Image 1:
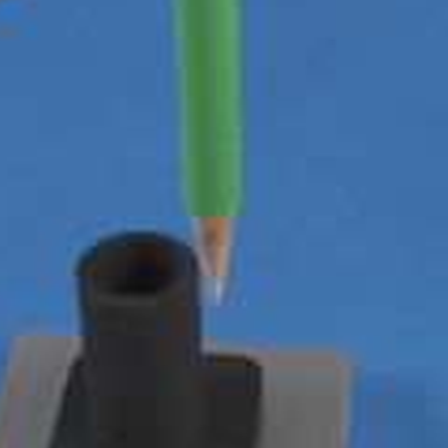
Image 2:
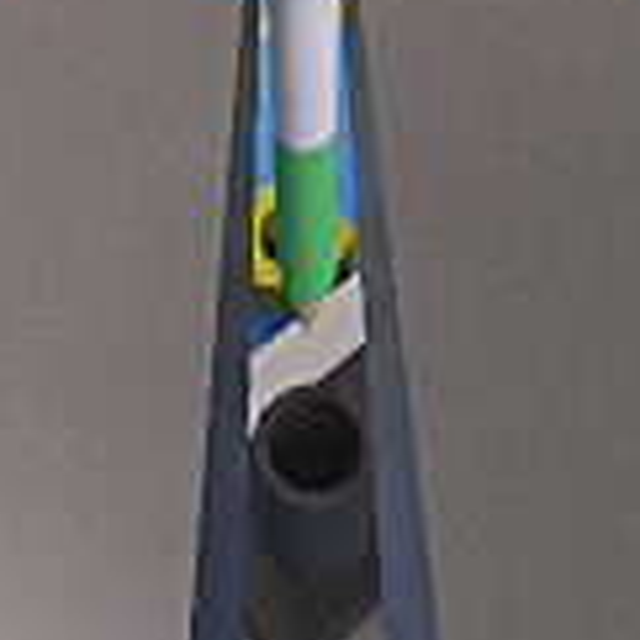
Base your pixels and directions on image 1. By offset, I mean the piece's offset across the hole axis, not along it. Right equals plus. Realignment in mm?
-10.5 mm
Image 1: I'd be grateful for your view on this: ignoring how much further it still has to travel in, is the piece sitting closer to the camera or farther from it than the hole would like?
closer
